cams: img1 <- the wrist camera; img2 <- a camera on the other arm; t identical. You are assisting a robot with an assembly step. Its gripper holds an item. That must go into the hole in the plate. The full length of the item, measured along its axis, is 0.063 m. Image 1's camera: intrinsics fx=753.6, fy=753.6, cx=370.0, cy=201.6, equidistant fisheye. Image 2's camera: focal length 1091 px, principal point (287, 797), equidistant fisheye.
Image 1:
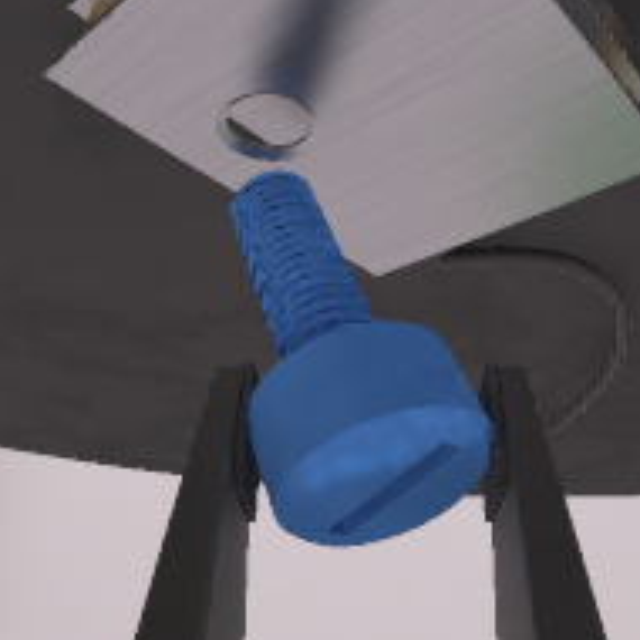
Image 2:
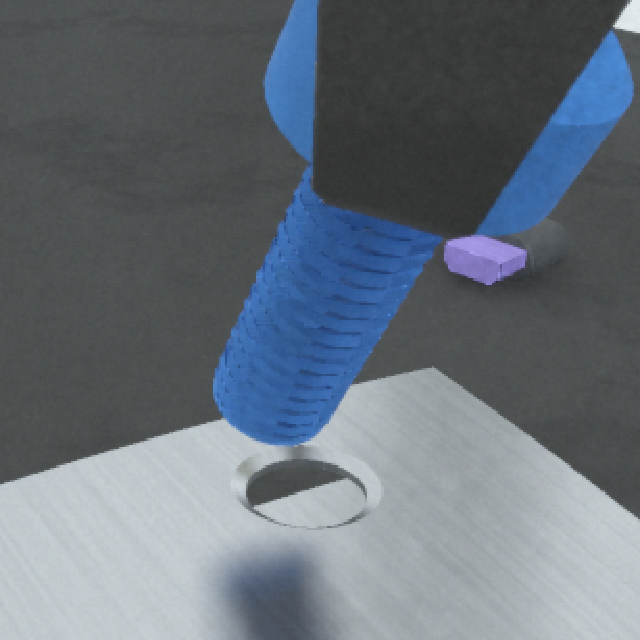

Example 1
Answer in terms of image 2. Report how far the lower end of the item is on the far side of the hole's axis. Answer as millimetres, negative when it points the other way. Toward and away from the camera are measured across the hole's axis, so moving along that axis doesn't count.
-0.7
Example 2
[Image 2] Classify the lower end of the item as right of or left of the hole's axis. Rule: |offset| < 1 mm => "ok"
Left
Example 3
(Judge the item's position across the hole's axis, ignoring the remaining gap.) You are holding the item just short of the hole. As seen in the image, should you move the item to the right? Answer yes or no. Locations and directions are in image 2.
Yes
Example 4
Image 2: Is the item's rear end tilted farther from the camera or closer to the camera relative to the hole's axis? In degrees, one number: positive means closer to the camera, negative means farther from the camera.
22
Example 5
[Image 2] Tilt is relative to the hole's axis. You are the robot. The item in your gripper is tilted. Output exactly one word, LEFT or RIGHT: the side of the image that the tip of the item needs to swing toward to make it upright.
RIGHT
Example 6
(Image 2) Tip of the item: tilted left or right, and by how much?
Left by 16°
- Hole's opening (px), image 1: (268, 128)
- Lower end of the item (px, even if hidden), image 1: (272, 204)
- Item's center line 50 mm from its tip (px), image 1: (359, 415)
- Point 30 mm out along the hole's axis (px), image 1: (255, 269)
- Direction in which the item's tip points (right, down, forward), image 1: [-0.33, -0.58, 0.75]
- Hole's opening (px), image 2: (307, 484)
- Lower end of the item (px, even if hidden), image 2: (270, 398)
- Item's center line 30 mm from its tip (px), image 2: (354, 239)
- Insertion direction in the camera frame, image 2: [-0.05, 0.64, 0.77]
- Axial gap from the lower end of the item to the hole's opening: 13.5 mm
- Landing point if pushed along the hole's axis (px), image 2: (266, 484)
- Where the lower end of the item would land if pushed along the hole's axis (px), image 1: (277, 146)
